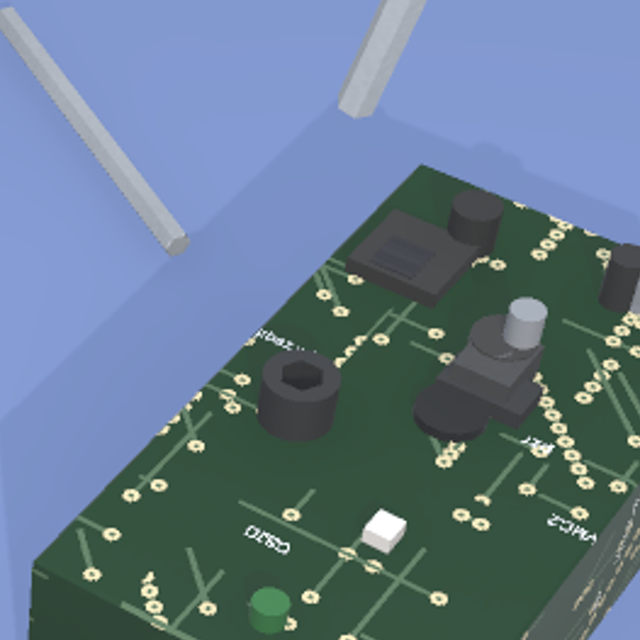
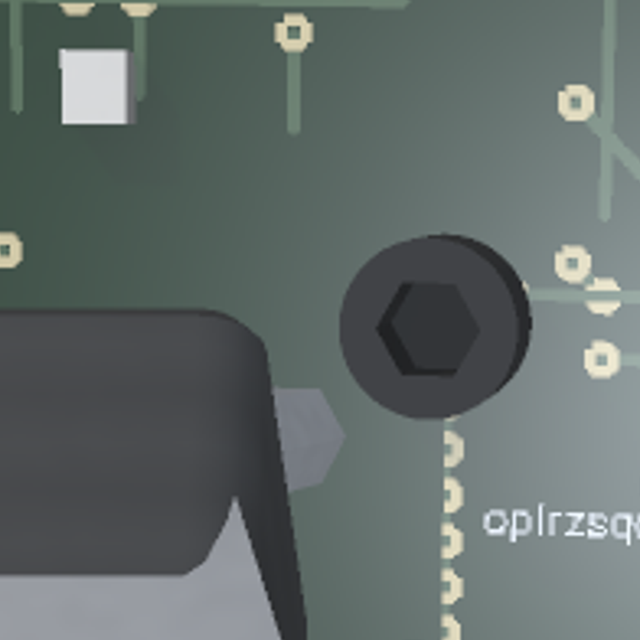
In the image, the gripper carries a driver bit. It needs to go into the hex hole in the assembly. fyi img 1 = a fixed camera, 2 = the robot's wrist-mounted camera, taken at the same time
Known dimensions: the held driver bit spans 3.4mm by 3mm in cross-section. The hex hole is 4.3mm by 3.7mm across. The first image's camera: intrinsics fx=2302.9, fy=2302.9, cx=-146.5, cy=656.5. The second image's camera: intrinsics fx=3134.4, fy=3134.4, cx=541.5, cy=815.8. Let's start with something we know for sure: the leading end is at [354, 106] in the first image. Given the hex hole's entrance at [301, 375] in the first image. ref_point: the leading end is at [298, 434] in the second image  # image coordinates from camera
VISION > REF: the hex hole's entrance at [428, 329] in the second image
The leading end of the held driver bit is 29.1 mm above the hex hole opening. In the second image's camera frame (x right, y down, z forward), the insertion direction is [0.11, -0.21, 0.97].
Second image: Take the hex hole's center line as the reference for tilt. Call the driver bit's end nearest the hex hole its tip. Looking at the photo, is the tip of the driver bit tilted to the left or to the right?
To the right.
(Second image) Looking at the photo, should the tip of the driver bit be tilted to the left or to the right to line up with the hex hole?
To the left.
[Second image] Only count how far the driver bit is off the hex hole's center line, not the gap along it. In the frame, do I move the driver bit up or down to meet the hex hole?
up
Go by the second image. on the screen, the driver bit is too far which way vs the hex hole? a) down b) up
a
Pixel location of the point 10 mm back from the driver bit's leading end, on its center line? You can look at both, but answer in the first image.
[396, 15]
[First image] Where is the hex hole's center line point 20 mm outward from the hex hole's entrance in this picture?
[331, 203]
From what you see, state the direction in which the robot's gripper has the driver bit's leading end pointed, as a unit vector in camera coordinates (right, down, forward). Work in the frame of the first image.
[-0.17, 0.54, 0.82]
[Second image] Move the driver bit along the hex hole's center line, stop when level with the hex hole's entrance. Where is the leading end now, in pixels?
[430, 367]
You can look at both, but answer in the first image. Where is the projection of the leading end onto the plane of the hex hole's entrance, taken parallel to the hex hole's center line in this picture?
[308, 366]
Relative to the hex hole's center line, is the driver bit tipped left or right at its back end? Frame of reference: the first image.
right
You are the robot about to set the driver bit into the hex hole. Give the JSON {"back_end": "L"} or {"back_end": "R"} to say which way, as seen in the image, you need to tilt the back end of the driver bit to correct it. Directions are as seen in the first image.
{"back_end": "L"}
